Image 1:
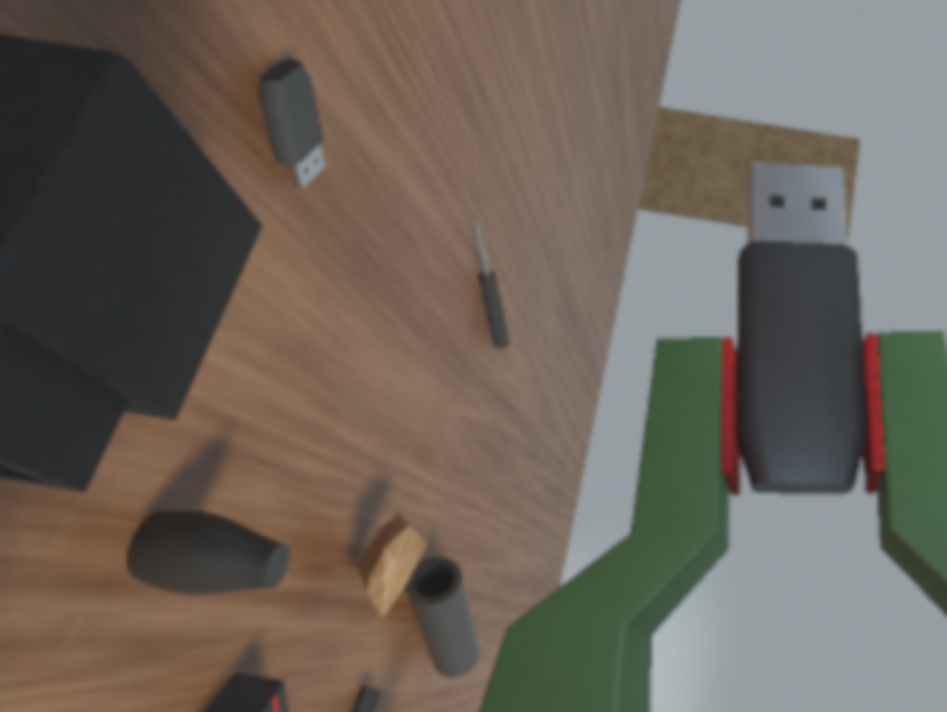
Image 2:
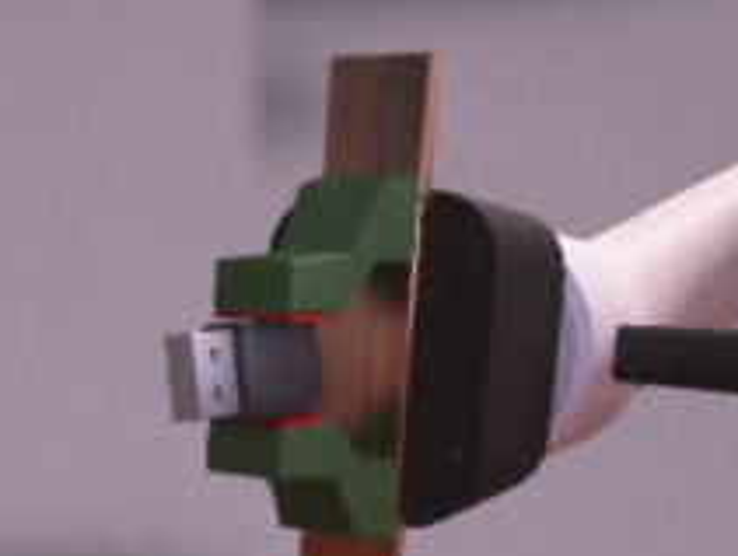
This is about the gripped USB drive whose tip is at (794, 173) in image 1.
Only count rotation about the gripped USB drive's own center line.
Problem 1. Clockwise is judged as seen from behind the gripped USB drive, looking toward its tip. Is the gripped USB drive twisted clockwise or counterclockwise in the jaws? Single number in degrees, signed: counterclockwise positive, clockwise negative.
-9.7
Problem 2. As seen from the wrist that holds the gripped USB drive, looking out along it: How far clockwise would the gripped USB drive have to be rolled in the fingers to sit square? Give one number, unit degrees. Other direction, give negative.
-9.7
